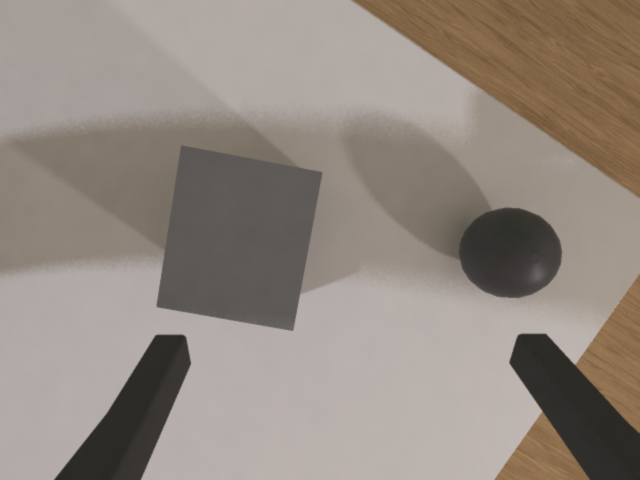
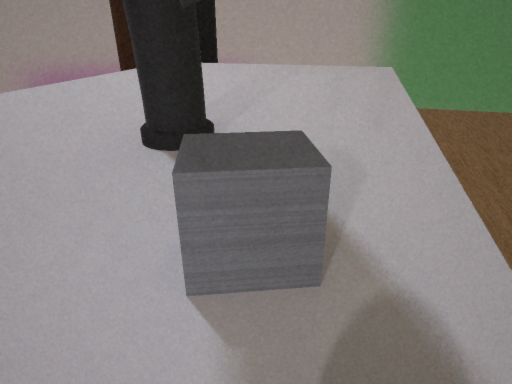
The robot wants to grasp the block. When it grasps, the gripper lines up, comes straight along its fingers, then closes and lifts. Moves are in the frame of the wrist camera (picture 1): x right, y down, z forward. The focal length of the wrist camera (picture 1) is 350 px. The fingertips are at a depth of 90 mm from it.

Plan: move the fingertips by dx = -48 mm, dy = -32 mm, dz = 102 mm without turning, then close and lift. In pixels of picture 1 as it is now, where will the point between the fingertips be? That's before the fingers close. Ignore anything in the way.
(247, 233)

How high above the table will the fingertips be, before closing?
33 mm

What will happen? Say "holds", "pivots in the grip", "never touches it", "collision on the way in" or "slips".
holds

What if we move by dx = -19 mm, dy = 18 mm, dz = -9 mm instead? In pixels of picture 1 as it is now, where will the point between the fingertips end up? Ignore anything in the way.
(274, 437)

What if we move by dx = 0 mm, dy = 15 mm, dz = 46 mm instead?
(341, 350)
